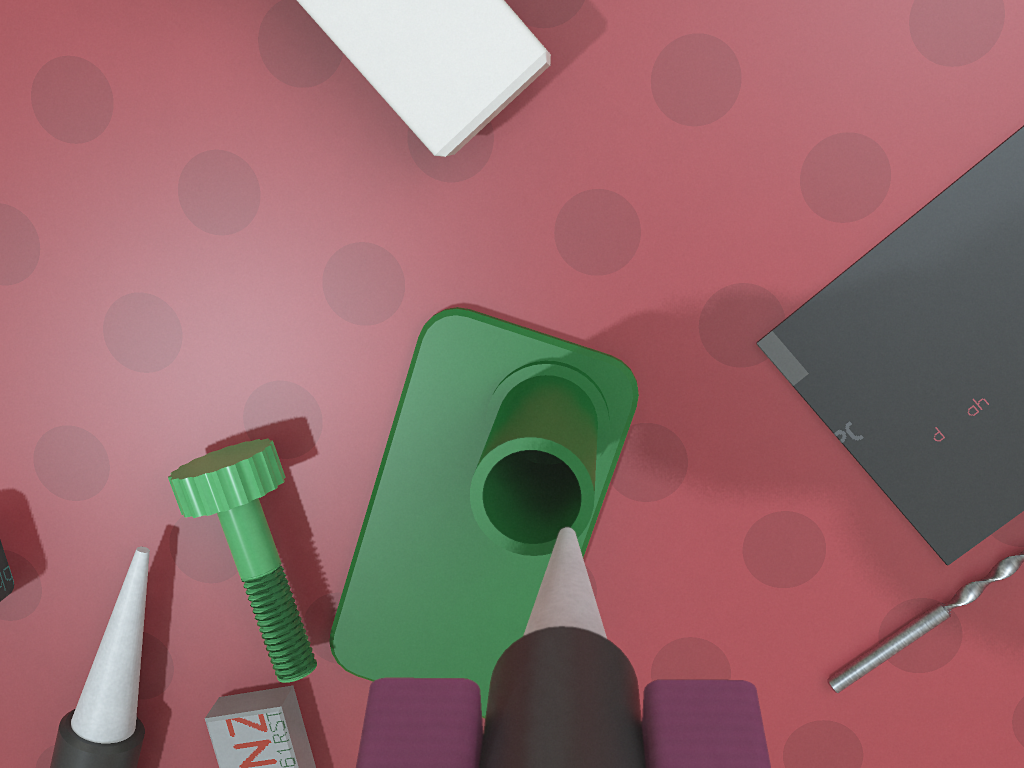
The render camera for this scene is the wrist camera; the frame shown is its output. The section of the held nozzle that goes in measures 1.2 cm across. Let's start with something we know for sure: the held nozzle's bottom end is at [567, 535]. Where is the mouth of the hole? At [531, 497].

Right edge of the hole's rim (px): [580, 505]
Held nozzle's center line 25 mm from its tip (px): [565, 626]
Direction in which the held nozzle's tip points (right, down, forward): [0.06, -0.30, 0.95]
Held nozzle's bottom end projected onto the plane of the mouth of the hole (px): [568, 526]

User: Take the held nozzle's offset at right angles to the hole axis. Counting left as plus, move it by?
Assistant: 5.8 mm

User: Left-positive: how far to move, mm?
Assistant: 5.8 mm

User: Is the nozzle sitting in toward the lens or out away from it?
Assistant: out

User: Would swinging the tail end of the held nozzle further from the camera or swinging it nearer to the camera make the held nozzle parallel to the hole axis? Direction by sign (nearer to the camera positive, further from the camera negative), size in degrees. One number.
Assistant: 4

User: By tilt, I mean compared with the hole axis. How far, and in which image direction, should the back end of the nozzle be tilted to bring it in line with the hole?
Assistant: 2° to the left

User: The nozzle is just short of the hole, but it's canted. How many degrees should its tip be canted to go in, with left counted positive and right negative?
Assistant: -2°
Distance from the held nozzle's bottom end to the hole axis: 6.7 mm
